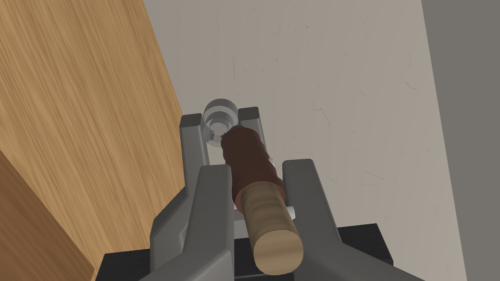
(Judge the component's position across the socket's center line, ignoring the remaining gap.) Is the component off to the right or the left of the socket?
It's off to the right.
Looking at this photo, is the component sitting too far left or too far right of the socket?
It's sitting too far right.
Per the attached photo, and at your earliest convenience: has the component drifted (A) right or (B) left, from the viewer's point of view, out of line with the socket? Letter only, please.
A
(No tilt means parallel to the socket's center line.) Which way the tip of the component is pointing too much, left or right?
It points too much to the left.
